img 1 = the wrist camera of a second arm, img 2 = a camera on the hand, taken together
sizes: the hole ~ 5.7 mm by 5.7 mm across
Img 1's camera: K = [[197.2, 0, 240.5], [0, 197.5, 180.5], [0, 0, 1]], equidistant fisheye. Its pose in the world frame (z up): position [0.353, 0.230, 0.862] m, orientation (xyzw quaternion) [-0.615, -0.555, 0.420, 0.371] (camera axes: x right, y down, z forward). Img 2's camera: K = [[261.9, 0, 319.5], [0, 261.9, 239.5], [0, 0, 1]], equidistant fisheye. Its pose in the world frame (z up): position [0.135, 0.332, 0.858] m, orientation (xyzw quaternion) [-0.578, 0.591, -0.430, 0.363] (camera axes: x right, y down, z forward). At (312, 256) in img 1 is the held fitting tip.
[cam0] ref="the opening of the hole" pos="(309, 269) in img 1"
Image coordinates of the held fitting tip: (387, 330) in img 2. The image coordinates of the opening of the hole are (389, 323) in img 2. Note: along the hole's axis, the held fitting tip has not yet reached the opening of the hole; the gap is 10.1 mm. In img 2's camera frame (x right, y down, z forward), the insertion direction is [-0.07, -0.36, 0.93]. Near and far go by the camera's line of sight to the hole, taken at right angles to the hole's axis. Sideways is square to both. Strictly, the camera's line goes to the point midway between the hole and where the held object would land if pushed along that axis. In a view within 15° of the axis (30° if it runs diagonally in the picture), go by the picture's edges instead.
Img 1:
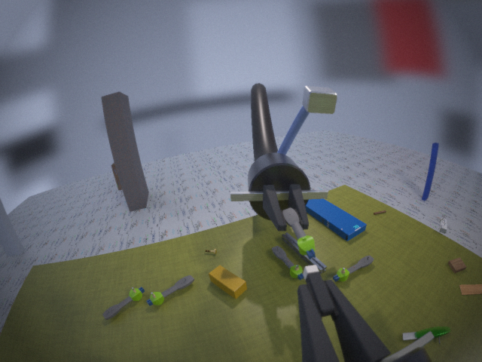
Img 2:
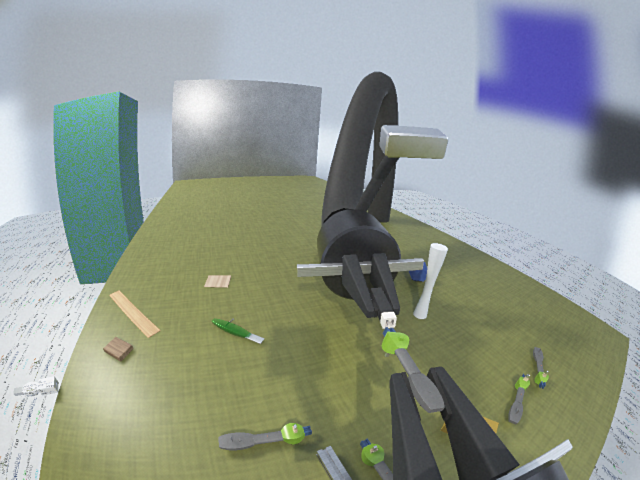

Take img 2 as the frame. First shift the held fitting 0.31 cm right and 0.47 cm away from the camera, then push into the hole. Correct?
Not yet. Tilt the held fitting's tail end 6° left, pivoting on its tip. Roll it 17° counterclockwise, as seen from its tail end. Then make that move, and guide it straight in.
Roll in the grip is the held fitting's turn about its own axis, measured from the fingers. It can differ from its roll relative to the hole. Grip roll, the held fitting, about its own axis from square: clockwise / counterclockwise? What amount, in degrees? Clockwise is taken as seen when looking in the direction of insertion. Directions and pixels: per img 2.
Unclear from this view: probably between 50° clockwise and 12° clockwise. I'd look again from closer, or from another side.
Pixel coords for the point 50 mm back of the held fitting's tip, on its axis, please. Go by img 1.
(291, 218)
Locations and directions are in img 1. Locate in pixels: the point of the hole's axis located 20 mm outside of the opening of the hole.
(302, 251)
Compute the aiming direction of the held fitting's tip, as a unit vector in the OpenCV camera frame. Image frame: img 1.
[0.12, 0.43, -0.89]
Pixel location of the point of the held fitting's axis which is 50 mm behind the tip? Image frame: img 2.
(423, 388)
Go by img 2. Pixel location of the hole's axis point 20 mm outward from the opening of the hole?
(398, 343)
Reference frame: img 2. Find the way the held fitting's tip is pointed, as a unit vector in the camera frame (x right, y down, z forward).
[-0.15, -0.30, 0.94]
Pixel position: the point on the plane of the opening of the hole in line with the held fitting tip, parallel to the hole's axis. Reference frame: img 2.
(383, 320)
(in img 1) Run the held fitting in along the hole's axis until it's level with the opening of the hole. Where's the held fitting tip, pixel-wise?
(316, 266)
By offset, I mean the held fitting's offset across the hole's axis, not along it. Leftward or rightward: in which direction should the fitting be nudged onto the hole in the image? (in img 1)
Leftward
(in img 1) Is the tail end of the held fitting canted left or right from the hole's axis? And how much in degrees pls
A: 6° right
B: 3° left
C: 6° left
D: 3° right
B
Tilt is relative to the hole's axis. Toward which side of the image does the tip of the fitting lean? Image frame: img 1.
Right
